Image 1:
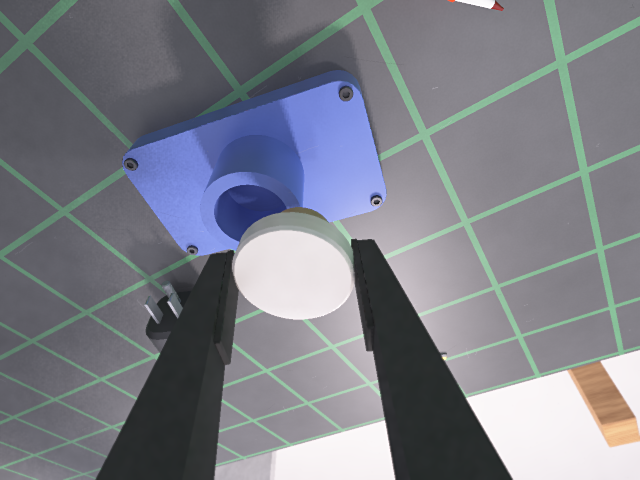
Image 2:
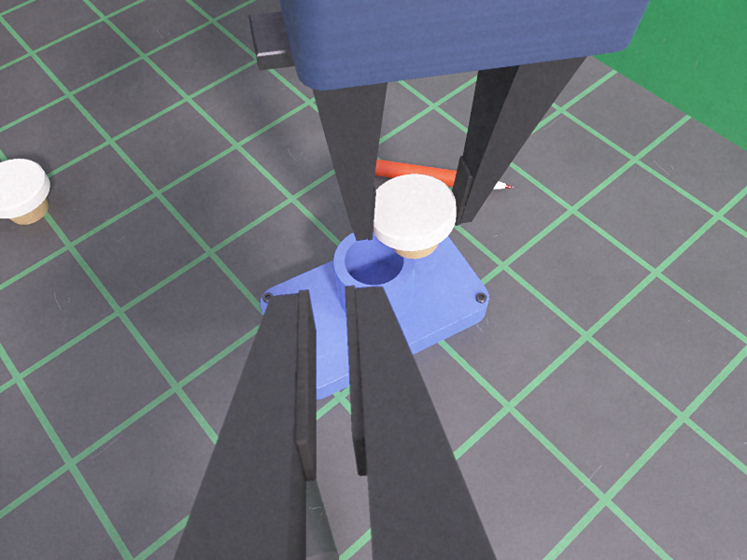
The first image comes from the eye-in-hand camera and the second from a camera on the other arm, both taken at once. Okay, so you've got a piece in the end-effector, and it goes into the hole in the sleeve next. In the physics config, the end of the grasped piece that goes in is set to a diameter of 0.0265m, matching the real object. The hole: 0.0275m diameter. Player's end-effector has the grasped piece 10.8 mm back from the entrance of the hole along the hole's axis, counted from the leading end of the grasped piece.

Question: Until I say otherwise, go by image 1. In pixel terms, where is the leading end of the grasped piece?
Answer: (301, 233)
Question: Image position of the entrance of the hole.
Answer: (251, 216)
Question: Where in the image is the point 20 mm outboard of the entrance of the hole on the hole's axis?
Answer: (243, 252)
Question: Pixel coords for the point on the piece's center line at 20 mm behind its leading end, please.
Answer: (293, 271)
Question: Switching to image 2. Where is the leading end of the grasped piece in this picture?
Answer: (414, 239)
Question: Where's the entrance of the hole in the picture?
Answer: (374, 259)
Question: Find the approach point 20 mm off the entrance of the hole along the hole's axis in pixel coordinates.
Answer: (373, 234)
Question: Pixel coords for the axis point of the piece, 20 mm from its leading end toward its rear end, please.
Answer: (411, 210)
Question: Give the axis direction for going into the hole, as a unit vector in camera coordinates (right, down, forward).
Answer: [0.03, 0.53, 0.85]
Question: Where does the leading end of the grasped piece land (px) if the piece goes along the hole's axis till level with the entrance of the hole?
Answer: (414, 253)
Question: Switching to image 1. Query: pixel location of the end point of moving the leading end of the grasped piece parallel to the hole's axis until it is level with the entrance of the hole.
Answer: (302, 215)
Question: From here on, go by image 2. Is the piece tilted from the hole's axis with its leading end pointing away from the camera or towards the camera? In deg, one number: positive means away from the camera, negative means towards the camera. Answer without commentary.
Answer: -3
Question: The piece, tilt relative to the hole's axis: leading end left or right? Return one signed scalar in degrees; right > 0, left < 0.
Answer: 5
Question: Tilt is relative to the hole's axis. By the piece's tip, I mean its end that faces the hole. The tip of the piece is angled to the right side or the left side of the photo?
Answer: It is angled to the right side.
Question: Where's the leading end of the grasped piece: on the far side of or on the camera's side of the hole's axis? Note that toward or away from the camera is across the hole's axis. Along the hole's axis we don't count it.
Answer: far side
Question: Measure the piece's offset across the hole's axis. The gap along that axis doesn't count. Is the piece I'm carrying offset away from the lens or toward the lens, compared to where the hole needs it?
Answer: It's offset away from the lens.
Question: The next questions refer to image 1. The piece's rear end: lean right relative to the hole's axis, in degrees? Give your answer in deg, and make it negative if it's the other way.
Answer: -5
